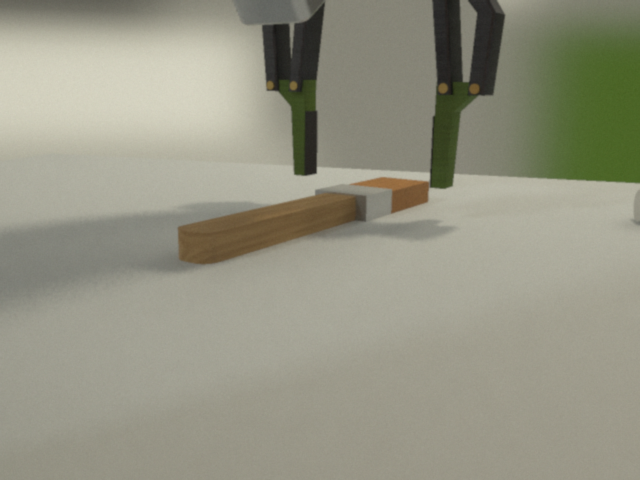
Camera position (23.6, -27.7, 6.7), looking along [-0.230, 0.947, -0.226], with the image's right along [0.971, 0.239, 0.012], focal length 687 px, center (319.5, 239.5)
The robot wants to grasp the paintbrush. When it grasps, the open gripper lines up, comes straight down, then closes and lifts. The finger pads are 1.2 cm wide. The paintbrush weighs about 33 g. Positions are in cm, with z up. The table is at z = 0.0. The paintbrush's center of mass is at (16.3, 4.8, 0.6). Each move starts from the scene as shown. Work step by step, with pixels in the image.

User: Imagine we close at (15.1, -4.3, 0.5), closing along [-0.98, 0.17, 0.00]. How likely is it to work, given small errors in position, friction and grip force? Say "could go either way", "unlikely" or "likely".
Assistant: Open fingertips: (165, 241) and (333, 261)
Their height above the table: 0.5 cm
Way in: clear.
The fingers overlap it by 0.7 cm from their tips.
Width at the pads: 1.7 cm
Once gripped, the pads press on it head-on.
Weight: about 33 g
Center of mass: (332, 208), 9.3 cm horizontally from the middle of where it's gripped
The pads can hold that.
Answer: likely

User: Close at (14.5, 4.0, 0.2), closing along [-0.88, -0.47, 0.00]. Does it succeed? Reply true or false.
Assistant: Open fingertips: (220, 219) and (362, 214)
Their height above the table: 0.2 cm
Way in: a finger hits the paintbrush at (359, 191).
Answer: false
